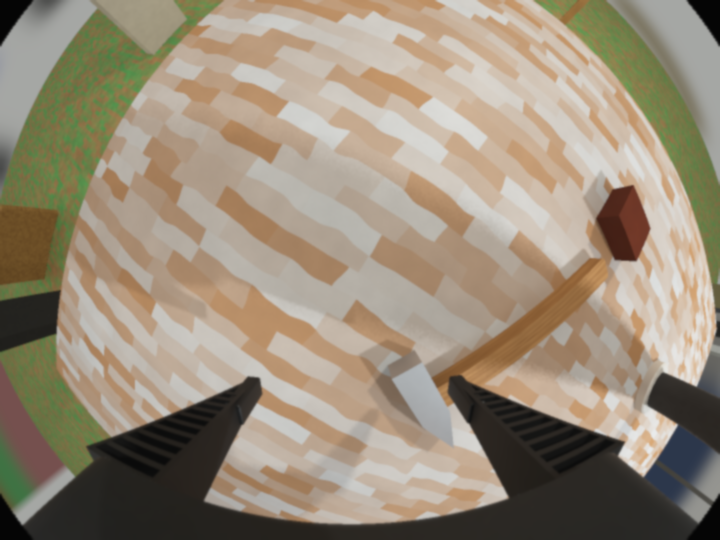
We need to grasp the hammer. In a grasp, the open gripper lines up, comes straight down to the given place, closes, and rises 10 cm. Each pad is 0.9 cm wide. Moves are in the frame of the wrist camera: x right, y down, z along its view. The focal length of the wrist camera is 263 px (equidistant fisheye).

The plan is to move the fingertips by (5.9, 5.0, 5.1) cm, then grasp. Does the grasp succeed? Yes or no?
Yes

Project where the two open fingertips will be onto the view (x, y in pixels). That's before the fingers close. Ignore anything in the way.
(366, 418) and (489, 405)

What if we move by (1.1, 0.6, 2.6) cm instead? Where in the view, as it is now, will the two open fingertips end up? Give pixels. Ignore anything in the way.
(291, 379) and (450, 376)

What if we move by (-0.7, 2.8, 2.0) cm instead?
(266, 409) and (423, 410)

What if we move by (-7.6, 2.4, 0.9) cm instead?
(174, 395) and (314, 415)

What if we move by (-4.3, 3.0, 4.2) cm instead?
(232, 392) and (367, 400)

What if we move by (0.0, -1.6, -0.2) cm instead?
(257, 360) and (451, 359)

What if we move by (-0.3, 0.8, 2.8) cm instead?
(273, 379) and (430, 379)
